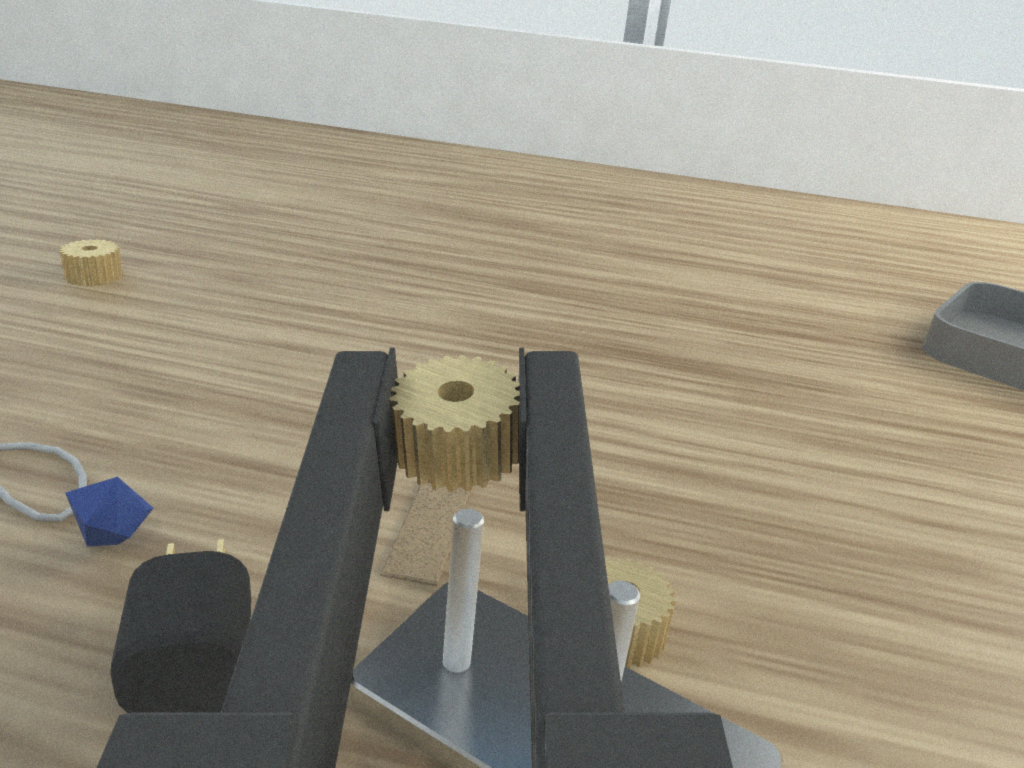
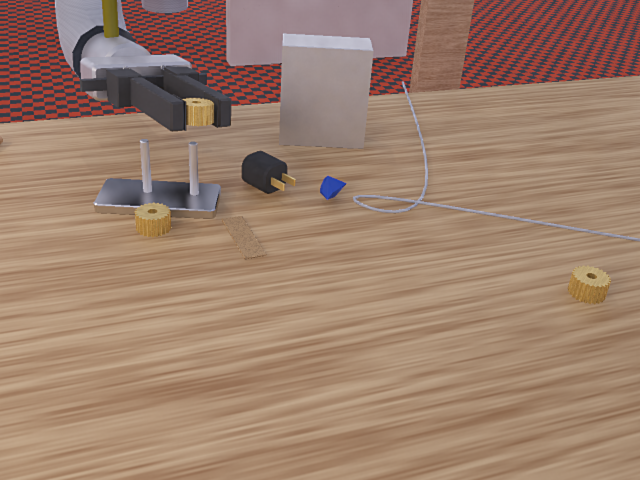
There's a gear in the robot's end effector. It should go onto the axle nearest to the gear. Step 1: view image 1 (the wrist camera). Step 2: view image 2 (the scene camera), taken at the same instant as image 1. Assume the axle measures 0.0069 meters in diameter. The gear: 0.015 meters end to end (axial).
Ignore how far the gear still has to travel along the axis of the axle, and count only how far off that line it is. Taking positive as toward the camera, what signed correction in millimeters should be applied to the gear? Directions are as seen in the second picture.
+1.4 mm
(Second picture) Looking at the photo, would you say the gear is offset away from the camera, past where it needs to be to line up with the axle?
Yes
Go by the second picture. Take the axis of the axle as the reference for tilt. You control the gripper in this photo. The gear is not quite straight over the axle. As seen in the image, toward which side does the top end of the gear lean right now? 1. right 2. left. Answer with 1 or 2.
1
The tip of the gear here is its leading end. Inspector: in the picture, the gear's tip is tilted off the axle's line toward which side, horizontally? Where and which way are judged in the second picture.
Left
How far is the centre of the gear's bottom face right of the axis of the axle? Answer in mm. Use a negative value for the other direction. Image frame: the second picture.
3.1
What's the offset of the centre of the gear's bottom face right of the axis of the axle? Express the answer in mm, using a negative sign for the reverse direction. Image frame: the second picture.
3.1
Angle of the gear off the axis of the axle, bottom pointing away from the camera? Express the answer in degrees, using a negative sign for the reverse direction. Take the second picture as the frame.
-8
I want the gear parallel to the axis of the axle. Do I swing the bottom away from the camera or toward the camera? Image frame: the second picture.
Away
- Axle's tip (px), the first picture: [468, 516]
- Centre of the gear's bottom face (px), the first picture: [458, 449]
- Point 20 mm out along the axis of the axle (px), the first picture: [475, 441]
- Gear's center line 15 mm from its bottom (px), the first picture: [455, 391]
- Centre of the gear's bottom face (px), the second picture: [196, 121]
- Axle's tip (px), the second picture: [192, 143]
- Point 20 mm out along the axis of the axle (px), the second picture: [192, 119]
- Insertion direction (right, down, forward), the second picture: [-0.06, 0.84, 0.53]
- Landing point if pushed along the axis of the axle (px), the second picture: [196, 142]
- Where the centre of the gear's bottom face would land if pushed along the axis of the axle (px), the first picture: [453, 515]
